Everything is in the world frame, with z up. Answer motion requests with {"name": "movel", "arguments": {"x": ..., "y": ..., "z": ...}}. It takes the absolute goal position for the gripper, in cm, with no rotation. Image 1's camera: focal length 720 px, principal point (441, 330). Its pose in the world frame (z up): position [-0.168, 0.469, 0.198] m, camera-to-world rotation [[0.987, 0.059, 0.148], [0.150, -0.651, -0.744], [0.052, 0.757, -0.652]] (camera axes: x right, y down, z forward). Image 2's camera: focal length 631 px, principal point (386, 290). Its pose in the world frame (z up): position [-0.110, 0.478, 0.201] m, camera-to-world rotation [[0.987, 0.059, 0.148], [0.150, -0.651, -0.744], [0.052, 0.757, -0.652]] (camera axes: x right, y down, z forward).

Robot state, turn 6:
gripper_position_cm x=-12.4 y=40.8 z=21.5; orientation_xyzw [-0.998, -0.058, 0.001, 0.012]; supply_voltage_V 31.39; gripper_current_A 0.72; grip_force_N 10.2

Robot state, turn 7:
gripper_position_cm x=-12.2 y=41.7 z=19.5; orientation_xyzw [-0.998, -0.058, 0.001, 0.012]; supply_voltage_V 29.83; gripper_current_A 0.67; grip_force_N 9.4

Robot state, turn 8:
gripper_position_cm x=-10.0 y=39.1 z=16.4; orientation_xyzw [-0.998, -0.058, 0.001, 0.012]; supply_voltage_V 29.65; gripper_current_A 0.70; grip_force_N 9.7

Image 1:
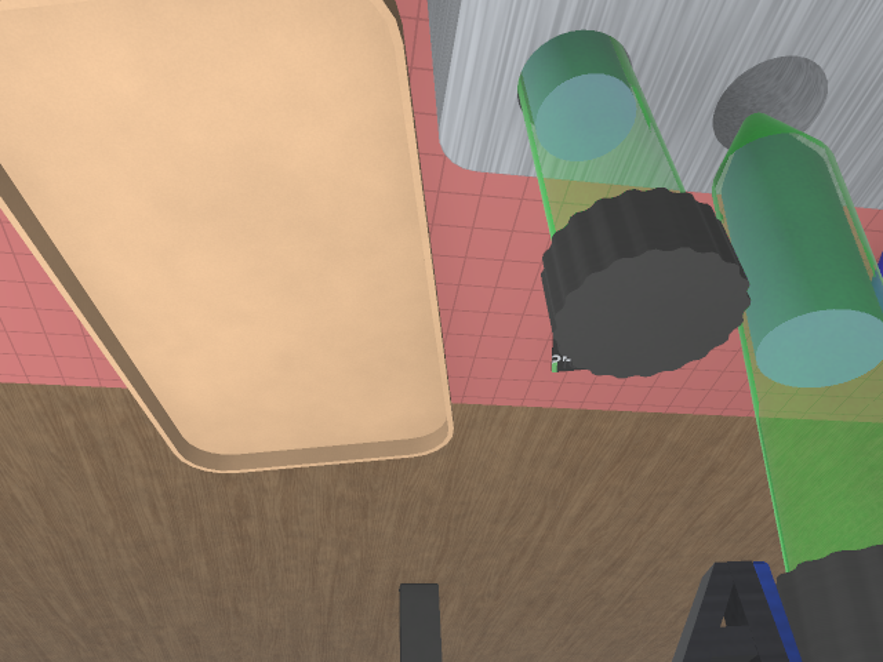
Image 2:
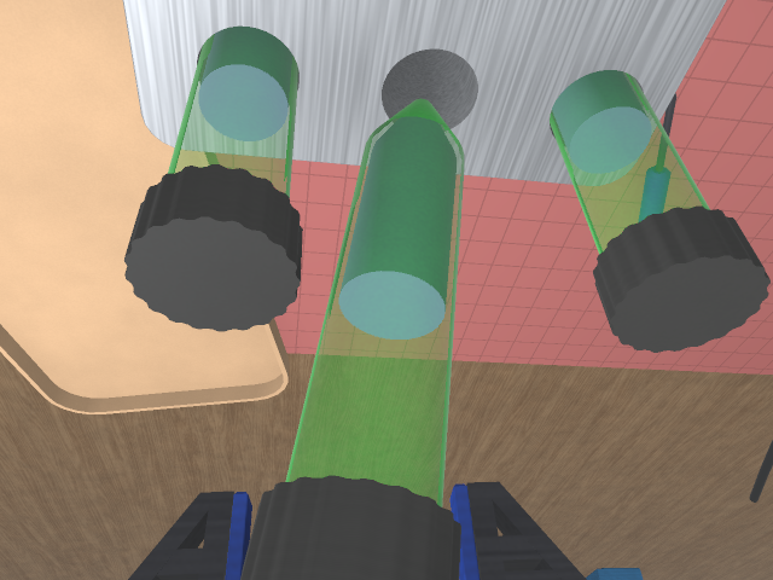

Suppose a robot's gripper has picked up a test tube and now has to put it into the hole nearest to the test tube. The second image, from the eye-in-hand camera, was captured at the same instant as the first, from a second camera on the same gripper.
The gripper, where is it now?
x=-10.0 y=39.1 z=16.4
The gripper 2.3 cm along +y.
{"name": "movel", "arguments": {"x": -10.0, "y": 41.4, "z": 16.4}}
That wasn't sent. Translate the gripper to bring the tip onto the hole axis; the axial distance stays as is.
{"name": "movel", "arguments": {"x": -9.9, "y": 39.5, "z": 16.4}}
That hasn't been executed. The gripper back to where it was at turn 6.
{"name": "movel", "arguments": {"x": -12.4, "y": 40.8, "z": 21.5}}
